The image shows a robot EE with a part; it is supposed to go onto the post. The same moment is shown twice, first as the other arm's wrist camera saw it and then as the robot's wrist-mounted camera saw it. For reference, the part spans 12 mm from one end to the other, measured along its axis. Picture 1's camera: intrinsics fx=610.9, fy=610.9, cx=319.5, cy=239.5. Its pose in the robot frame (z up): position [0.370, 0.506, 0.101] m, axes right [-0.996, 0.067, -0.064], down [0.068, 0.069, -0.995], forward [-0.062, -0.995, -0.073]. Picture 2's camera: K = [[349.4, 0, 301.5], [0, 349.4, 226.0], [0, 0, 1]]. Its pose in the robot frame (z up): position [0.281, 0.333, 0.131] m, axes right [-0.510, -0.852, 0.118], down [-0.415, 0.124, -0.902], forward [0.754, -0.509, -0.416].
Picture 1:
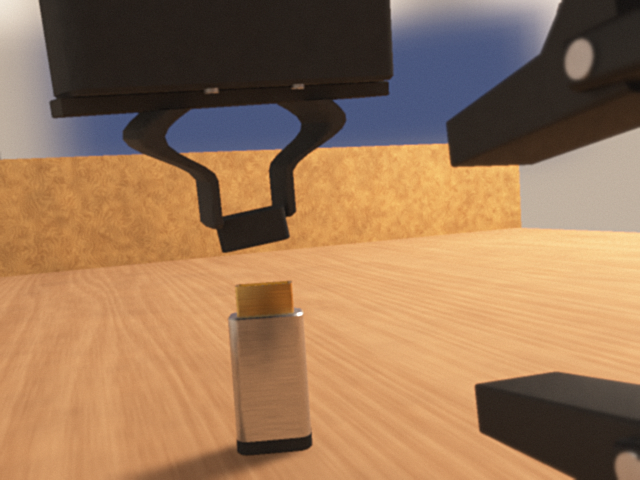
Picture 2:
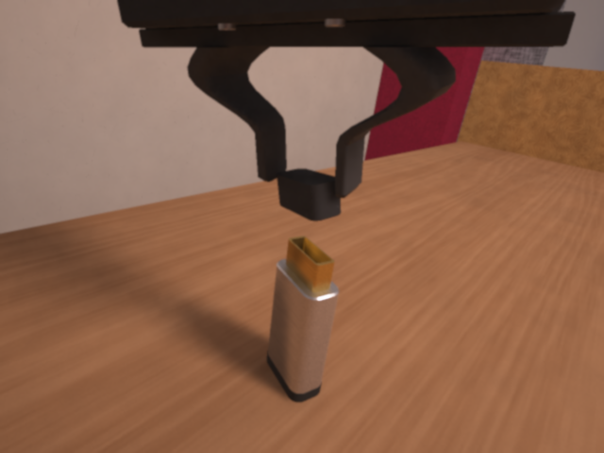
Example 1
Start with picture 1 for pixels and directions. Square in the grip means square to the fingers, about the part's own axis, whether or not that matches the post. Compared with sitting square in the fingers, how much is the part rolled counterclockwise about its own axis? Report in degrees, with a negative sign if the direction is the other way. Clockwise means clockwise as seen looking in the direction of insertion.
-28
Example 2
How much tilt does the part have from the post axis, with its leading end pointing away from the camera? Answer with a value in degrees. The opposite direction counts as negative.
8
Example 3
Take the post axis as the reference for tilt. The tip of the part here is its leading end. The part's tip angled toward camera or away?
away
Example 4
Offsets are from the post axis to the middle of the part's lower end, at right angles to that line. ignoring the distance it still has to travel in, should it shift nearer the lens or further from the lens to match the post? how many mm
further from the lens, 2.2 mm
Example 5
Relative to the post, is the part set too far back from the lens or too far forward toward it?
Too far forward toward the lens, 2.2 mm.
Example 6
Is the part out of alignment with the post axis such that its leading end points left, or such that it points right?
Right
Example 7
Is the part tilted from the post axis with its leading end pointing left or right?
Right
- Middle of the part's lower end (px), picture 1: [256, 243]
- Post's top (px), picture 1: [263, 283]
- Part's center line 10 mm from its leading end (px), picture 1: [250, 218]
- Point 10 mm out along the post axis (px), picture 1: [261, 258]
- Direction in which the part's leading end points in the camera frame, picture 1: [0.20, 0.95, 0.22]
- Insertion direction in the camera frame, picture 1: [0.06, 1.00, 0.07]
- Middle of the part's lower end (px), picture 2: [308, 209]
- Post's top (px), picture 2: [310, 249]
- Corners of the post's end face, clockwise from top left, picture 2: [287, 238], [304, 235], [336, 262], [317, 266]
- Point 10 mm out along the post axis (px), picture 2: [313, 226]
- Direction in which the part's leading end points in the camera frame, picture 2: [0.08, 0.93, 0.36]
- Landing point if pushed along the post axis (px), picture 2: [303, 248]
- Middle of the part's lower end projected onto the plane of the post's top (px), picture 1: [259, 284]
